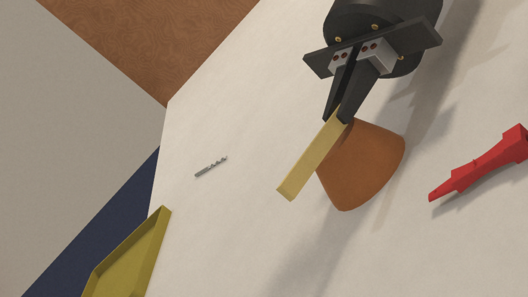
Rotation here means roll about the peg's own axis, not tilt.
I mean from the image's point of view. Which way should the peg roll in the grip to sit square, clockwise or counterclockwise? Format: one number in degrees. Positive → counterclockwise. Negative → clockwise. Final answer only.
-20.9
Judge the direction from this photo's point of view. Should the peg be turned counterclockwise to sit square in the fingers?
no
